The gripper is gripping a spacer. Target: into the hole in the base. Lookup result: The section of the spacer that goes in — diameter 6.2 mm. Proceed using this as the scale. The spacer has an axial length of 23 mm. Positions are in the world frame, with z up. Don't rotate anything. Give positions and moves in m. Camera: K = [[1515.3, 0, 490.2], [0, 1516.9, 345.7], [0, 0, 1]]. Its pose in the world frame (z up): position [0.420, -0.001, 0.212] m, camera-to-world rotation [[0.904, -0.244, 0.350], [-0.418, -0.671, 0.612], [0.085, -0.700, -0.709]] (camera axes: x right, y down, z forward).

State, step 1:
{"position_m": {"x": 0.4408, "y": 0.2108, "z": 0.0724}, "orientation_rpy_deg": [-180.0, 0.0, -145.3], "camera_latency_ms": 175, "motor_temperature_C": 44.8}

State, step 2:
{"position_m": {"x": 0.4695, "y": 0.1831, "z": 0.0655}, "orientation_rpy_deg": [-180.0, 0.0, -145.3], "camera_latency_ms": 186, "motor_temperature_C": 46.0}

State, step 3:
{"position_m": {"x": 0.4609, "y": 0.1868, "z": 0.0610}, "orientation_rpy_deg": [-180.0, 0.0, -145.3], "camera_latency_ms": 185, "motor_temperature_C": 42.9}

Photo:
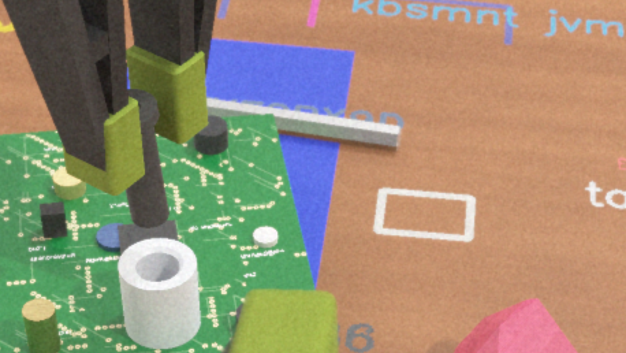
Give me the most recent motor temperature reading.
42.9 C
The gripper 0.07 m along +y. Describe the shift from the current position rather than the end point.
{"x": 0.0000, "y": 0.0700, "z": 0.0000}
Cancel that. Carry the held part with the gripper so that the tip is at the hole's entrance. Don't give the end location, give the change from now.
{"x": -0.0003, "y": -0.0035, "z": -0.0078}
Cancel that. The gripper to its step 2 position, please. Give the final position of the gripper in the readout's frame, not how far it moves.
{"x": 0.4695, "y": 0.1831, "z": 0.0655}
